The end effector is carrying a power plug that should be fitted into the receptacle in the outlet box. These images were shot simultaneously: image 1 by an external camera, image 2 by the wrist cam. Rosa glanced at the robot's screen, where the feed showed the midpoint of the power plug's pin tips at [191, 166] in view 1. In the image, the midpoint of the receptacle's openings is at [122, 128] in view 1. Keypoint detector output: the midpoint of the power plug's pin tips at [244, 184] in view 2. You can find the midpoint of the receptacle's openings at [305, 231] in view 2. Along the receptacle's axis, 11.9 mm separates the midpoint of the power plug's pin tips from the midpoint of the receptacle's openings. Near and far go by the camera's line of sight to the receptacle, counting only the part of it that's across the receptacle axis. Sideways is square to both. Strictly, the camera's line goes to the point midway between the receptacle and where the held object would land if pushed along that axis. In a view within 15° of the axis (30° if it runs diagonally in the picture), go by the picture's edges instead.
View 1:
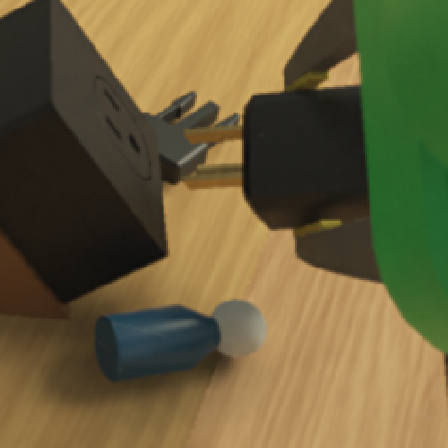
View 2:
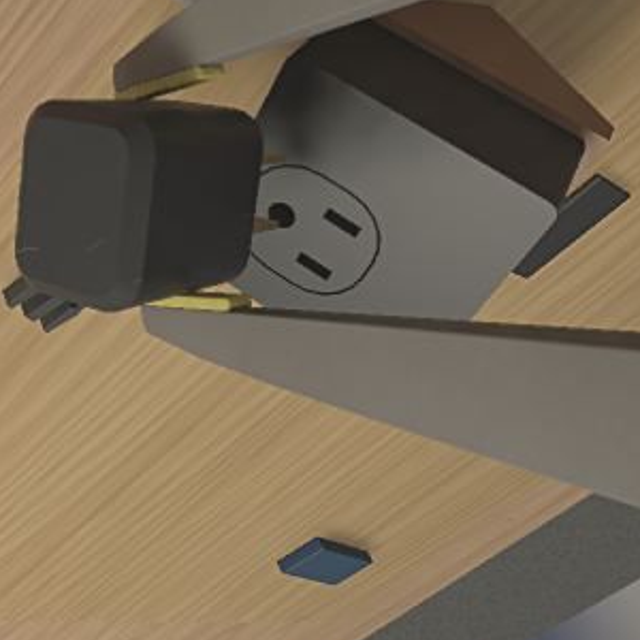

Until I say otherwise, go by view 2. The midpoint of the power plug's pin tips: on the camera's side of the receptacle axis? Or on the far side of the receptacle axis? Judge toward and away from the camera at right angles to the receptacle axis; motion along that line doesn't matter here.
Camera's side
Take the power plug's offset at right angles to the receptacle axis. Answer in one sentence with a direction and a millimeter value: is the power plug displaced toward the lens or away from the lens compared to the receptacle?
It is displaced 7.3 mm toward the lens.
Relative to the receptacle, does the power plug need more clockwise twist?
Yes.
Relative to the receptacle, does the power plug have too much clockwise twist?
No.
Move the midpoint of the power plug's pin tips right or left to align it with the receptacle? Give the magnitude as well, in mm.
15.1 mm right
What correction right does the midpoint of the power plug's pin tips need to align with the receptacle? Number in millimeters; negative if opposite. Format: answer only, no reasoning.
+15.1
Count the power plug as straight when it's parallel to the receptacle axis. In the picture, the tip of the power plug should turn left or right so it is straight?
left
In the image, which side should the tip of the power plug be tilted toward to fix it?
Left
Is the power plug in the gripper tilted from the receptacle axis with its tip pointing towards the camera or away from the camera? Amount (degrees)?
13 degrees away
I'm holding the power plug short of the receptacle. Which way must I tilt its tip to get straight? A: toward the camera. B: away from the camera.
A
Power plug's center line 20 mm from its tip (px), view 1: [267, 161]
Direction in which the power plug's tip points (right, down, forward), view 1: [-0.91, 0.11, 0.40]
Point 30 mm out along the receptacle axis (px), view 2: [246, 304]
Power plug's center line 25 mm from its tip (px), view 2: [174, 193]
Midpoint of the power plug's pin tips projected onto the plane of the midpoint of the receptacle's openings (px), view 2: [268, 160]
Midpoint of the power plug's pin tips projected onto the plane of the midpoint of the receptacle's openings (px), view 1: [151, 186]
